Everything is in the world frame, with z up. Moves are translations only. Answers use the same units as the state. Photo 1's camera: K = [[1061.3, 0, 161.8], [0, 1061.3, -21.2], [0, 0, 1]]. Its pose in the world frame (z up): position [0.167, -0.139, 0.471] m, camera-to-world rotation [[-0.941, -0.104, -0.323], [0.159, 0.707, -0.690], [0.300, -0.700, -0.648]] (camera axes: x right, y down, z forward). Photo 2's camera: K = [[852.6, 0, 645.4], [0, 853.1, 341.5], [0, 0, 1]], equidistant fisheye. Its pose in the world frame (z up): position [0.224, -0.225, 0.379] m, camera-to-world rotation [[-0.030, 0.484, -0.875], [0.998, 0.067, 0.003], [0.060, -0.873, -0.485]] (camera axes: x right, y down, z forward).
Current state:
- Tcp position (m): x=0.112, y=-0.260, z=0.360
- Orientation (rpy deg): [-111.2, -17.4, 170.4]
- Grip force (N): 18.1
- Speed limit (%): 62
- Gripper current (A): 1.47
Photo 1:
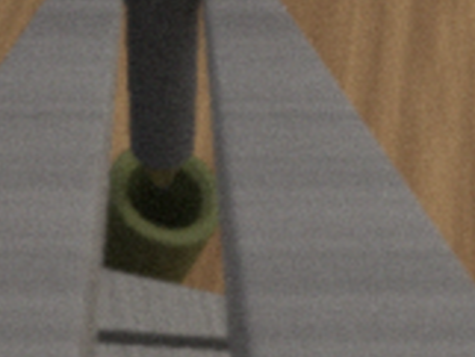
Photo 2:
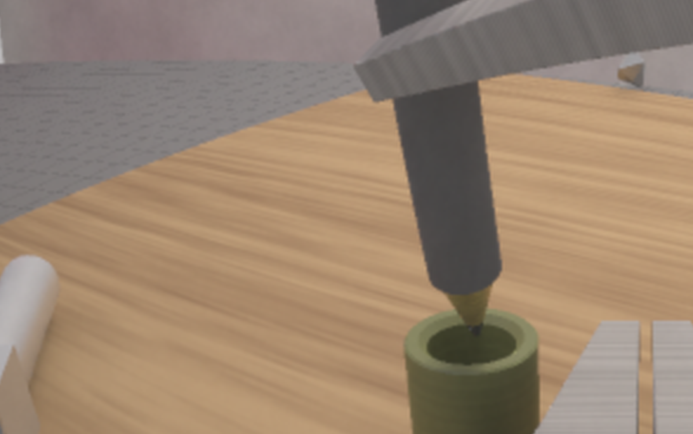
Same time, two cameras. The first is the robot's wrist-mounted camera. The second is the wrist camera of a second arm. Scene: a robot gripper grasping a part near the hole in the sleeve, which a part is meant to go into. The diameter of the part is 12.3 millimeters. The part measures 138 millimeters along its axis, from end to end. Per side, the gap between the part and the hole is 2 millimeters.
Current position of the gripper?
x=0.112, y=-0.260, z=0.360
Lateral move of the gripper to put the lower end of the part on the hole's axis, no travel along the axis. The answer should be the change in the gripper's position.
x=-0.002, y=-0.002, z=0.000
